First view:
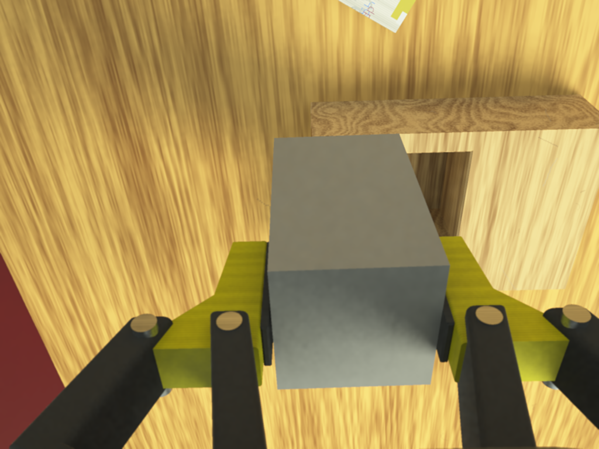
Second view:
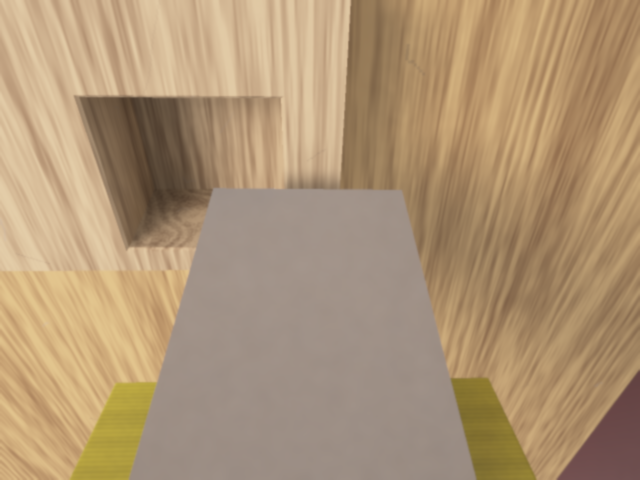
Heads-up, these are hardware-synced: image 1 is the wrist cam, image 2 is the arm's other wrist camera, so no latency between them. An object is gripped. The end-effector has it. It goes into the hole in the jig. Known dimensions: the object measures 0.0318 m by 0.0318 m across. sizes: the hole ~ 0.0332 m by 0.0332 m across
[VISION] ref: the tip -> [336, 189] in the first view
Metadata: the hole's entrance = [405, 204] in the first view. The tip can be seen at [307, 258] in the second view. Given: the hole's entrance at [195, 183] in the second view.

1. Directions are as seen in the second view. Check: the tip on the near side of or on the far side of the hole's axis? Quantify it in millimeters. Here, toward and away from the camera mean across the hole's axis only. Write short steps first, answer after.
The second view: tip at [307, 258], hole at [195, 183]
The first view: tip at [336, 189], hole at [405, 204]
Let g be the gap along the axis, d the offset away from the second view's camera, and s the offset to the right in the second view
s ≈ 22.7 mm
In the second view it looks 6.9 mm out along the axis: 0.58 g + 0.79 d - 0.17 s = 6.9
In the first view it looks -9.1 mm out along the axis: 0.56 g - 0.73 d - 0.39 s = -9.1
Solving: g = 8.8 mm, d = 7.1 mm
Answer: 7.1 mm to the far side
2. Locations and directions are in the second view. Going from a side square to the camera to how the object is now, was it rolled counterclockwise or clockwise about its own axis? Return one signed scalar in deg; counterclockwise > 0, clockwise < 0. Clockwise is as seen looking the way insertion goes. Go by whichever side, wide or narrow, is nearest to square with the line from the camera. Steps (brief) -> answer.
Across its tip, its midline runs from [224, 257] to [390, 258]
Square to the camera, that would run from [224, 257] to [390, 259]
So it's rolled about 0°
Answer: 0
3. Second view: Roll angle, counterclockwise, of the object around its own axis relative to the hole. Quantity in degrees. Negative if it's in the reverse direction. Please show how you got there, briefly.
Across its tip, its midline runs from [224, 257] to [390, 258]
Matched to the hole, that would run from [224, 257] to [390, 258]
So it's rolled about 0°
Answer: 0
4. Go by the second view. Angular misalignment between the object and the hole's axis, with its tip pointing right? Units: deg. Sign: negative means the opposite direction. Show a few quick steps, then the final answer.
Tip at [307, 258]
30 mm back along its center line: [305, 402]
If it were straight, that would be at [309, 402]
The difference has a component of 3.4 px left
At about 6.97 px/mm, that's 3.4 / 6.97 = 0.5 mm
Its tail end leans asin(0.5 / 30) = 1° that way, so its tip points right
Answer: 1
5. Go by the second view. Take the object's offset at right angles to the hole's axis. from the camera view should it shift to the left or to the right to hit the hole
to the left
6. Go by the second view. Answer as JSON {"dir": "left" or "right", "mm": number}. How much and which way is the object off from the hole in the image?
{"dir": "right", "mm": 22.7}
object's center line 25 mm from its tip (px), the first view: [343, 245]
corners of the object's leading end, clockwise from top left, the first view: [274, 138], [399, 133], [391, 235], [280, 238]
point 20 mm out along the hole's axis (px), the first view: [417, 245]
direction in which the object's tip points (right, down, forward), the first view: [-0.02, -0.57, 0.82]
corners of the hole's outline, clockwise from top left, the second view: [77, 98], [280, 99], [286, 248], [128, 249]
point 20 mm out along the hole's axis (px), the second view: [173, 254]
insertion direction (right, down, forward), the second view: [-0.03, -0.65, 0.76]
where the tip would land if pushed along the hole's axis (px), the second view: [307, 228]
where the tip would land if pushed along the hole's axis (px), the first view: [334, 173]
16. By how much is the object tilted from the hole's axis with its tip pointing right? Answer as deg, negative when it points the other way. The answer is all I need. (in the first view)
-1
